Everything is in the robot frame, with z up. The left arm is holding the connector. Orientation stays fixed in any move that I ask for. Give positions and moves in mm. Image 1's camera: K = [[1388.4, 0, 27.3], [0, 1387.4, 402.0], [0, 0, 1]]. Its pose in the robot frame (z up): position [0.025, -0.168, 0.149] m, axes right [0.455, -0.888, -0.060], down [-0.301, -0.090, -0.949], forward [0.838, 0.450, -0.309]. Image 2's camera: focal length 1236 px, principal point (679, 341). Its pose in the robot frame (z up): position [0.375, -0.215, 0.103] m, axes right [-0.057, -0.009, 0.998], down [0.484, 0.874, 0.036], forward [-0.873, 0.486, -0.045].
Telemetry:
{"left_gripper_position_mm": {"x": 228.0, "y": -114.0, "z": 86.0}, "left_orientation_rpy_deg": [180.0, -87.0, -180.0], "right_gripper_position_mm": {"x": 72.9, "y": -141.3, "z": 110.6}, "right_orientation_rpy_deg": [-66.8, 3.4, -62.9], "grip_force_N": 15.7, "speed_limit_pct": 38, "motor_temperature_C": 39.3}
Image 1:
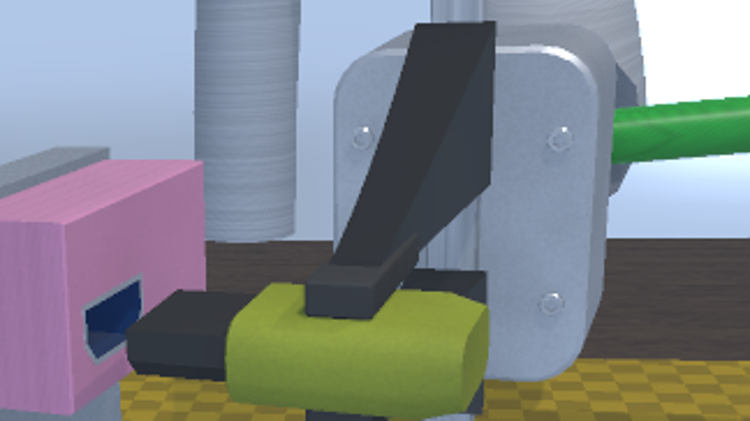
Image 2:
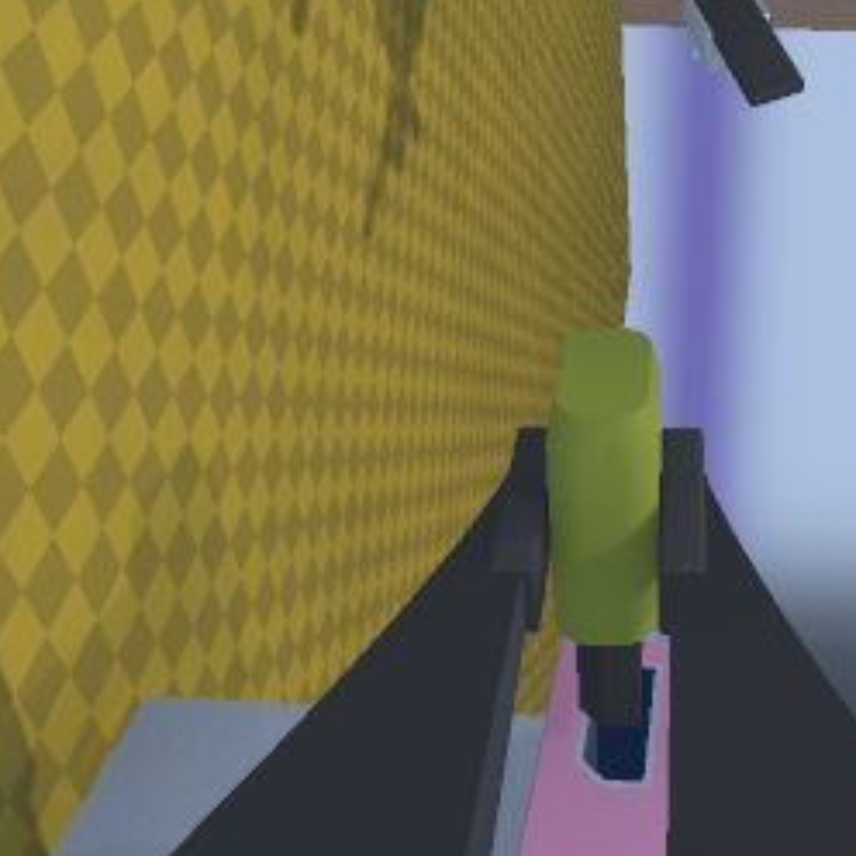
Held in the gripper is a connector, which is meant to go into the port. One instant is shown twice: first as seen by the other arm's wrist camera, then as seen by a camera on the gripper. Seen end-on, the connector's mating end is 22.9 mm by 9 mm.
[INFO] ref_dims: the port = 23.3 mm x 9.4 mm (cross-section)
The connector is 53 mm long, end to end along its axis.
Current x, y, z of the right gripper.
{"x": 72.9, "y": -141.3, "z": 110.6}
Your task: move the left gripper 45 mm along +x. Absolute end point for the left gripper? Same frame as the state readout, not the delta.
{"x": 273.0, "y": -114.0, "z": 86.0}
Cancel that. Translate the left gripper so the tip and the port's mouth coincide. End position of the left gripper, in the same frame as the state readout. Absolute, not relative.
{"x": 230.3, "y": -106.0, "z": 87.2}
